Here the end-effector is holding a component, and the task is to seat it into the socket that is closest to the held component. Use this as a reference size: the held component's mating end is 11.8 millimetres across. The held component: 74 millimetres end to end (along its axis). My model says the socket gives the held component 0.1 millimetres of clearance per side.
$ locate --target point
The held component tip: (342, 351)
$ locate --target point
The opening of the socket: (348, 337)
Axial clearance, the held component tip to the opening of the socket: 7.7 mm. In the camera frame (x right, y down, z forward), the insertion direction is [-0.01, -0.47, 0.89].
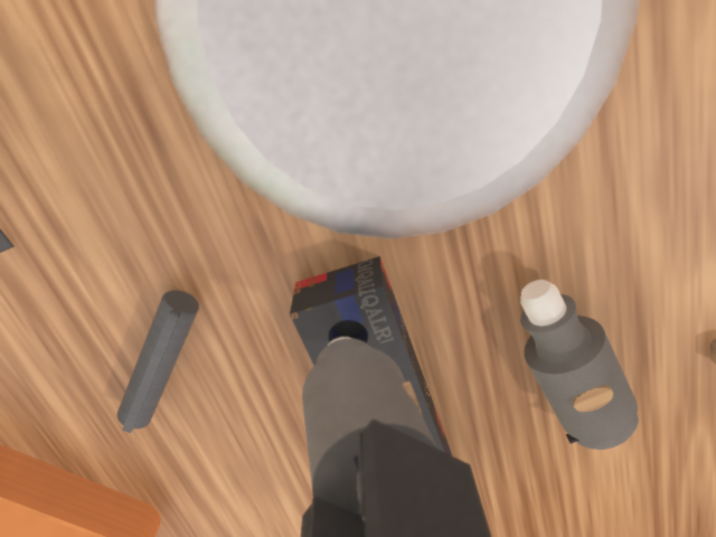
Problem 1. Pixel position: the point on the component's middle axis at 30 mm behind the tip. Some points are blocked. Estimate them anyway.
(358, 407)
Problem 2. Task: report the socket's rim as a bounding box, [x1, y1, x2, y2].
[328, 320, 367, 353]
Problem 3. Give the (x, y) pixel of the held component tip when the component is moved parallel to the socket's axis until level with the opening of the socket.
(342, 336)
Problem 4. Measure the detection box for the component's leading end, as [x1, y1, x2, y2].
[326, 337, 357, 365]
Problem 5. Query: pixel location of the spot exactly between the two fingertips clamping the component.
(384, 487)
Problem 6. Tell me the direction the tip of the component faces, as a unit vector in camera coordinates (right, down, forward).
[-0.15, -0.30, 0.94]
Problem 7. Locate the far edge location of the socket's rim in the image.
(347, 353)
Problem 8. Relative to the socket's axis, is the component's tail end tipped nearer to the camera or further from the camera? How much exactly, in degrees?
Nearer, 10°
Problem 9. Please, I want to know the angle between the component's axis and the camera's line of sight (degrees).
27°
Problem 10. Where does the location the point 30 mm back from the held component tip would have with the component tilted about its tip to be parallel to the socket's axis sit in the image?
(339, 425)
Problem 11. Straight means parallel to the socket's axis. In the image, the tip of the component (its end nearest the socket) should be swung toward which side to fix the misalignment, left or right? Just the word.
right
